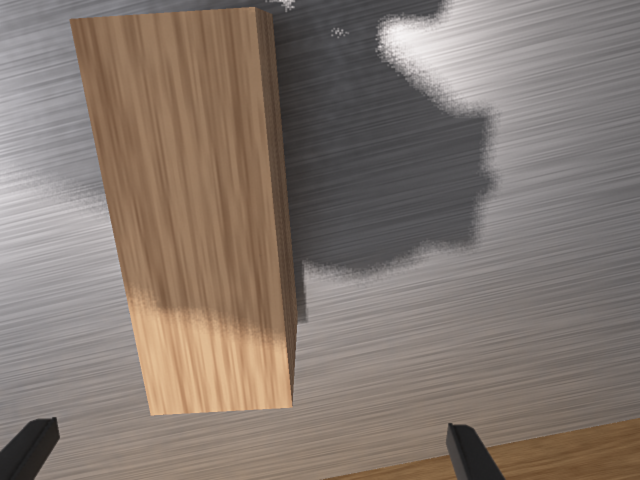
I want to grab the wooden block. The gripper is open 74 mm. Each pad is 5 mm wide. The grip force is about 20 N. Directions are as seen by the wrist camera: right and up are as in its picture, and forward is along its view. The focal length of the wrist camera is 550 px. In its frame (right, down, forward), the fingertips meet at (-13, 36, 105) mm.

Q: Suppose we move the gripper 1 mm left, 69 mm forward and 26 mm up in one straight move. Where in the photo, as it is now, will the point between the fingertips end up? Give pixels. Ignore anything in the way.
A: (278, 271)

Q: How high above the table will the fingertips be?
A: 101 mm

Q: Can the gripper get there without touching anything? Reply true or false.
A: true

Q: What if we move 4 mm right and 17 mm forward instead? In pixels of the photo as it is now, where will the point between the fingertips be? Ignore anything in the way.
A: (280, 403)

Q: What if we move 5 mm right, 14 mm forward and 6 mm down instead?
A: (283, 434)

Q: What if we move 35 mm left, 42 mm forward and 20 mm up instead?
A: (140, 302)

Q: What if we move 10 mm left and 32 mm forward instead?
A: (229, 385)

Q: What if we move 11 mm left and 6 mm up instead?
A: (196, 399)
